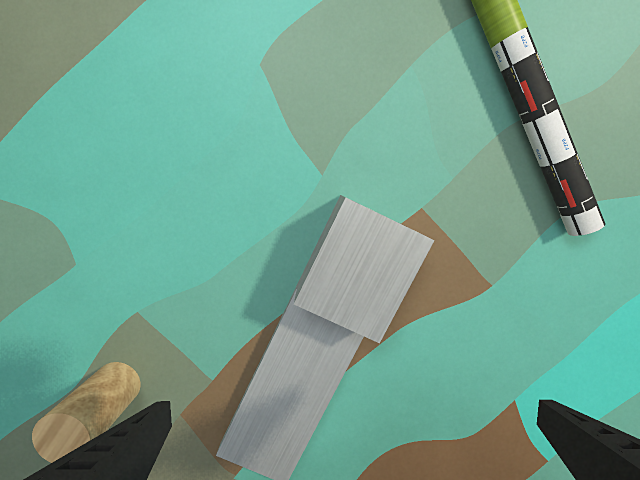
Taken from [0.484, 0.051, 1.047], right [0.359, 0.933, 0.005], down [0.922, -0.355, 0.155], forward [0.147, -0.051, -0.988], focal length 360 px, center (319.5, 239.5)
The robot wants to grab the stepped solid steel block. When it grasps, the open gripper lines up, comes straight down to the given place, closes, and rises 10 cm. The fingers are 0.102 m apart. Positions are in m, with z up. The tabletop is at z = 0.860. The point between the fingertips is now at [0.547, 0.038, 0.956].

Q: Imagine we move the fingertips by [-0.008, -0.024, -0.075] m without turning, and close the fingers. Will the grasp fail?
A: Yes

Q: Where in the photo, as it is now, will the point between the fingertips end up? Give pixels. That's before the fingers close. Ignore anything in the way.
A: [287, 316]
